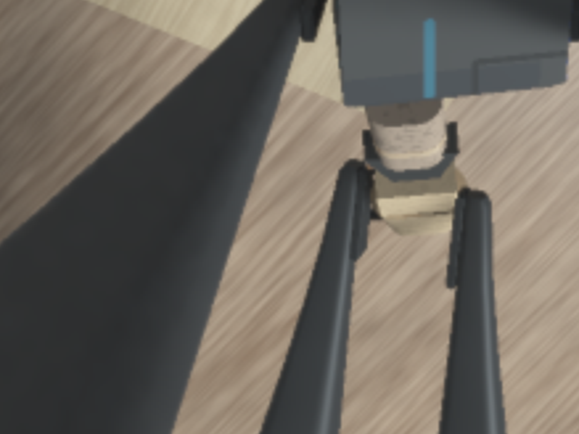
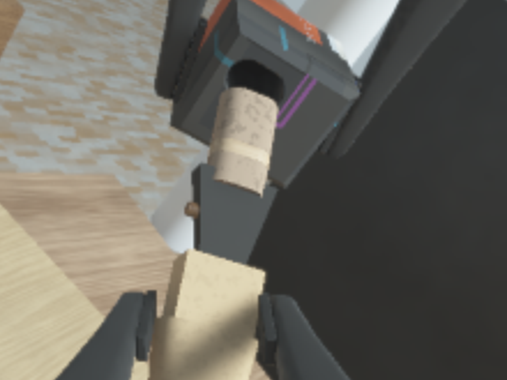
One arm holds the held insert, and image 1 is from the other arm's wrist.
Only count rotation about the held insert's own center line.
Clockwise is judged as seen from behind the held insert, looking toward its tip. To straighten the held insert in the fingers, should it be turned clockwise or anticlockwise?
Anticlockwise

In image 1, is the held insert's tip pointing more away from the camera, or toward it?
Toward
